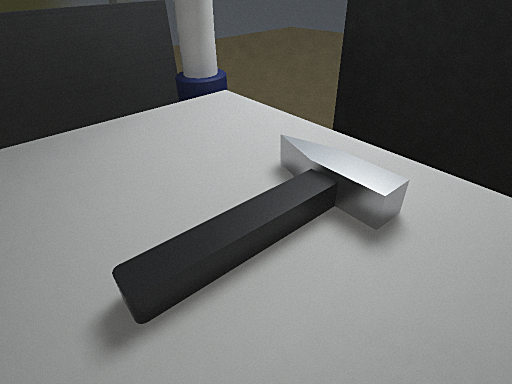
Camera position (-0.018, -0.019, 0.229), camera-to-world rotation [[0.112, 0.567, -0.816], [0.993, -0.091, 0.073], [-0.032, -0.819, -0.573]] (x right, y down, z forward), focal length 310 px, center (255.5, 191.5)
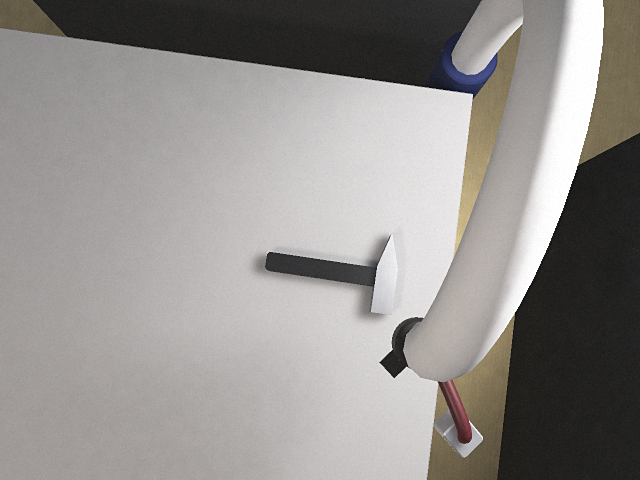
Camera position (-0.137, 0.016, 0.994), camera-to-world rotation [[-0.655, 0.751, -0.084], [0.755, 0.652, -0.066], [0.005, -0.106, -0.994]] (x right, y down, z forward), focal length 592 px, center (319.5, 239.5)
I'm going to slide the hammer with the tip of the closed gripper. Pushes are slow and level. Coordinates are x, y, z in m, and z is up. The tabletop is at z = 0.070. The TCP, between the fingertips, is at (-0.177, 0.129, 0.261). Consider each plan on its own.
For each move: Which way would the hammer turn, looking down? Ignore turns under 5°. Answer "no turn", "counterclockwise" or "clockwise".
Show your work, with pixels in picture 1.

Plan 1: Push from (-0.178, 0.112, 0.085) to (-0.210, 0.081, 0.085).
Center of mass: (332, 182)
Path: (418, 212) to (359, 191)
Looking along the push, its line passes 0.001 m right of the center of mass.
That leaves almost no lever to turn it.
Answer: no turn

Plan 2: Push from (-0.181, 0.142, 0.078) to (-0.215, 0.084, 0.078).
Center of mass: (332, 182)
Path: (450, 214) to (358, 195)
The line of the push goes through the center of mass.
That leaves almost no lever to turn it.
Answer: no turn

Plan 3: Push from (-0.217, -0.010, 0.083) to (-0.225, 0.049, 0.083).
Center of mass: (332, 182)
Path: (244, 199) to (314, 187)
Looking along the push, its line passes 0.001 m left of the center of mass.
The fingertip meets that side 65° from head-on, so it slides along it, and the force ends up right of the center of mass.
That turns it counterclockwise.
Answer: counterclockwise

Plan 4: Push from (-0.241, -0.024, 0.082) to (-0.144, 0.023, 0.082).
Center of mass: (332, 182)
Path: (225, 184) to (308, 264)
Looking along the push, its line passes 0.073 m right of the center of mass.
Pushing on the right turns it counterclockwise.
Answer: counterclockwise

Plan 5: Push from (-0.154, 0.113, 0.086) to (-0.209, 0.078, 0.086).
Center of mass: (332, 182)
Path: (439, 234) to (355, 191)
Looking along the push, its line passes 0.002 m right of the center of mass.
That leaves almost no lever to turn it.
Answer: no turn

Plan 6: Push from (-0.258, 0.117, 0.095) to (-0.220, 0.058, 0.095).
Center of mass: (332, 182)
Path: (378, 148) to (327, 176)
Looking along the push, its line passes 0.001 m left of the center of mass.
That leaves almost no lever to turn it.
Answer: no turn
